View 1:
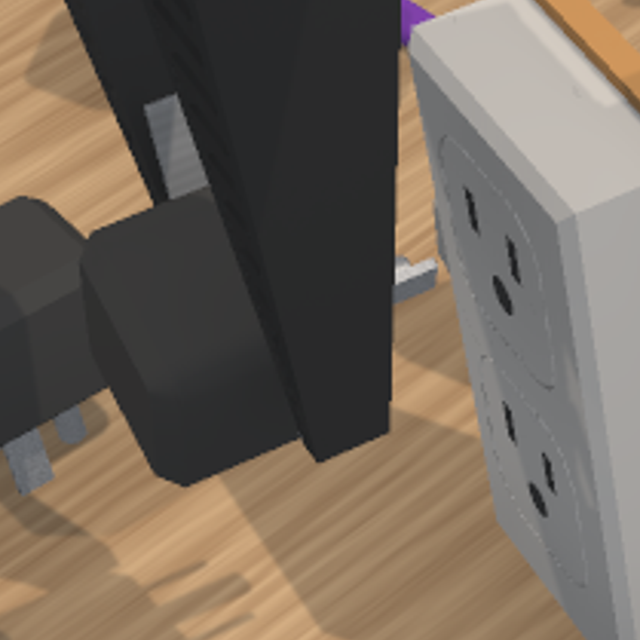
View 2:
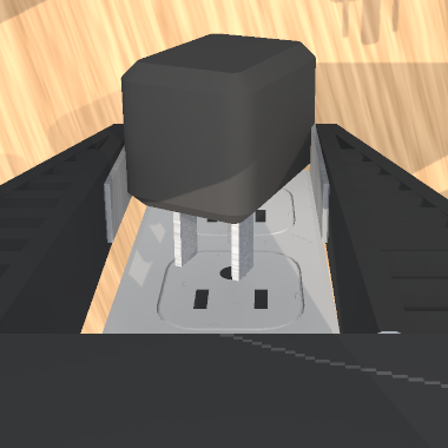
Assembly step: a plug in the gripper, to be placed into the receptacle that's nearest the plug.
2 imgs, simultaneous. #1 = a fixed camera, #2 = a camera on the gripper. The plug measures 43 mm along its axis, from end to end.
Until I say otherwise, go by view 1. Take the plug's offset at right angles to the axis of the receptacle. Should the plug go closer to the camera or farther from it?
Farther
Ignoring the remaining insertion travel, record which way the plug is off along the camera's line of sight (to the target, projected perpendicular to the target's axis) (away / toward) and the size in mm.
Toward, 6.4 mm
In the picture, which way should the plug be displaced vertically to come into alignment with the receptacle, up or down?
Down
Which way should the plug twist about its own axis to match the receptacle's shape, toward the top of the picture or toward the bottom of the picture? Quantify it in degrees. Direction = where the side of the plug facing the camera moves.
25.5° up
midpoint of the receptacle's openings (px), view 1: [497, 263]
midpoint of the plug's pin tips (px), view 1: [412, 250]
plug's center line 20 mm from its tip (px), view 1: [277, 306]
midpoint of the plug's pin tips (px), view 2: [226, 256]
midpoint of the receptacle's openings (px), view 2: [232, 286]
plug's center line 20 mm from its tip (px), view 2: [225, 164]
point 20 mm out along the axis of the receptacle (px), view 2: [231, 202]
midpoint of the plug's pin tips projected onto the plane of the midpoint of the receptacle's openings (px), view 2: [227, 308]
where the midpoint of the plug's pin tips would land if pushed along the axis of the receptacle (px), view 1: [491, 217]
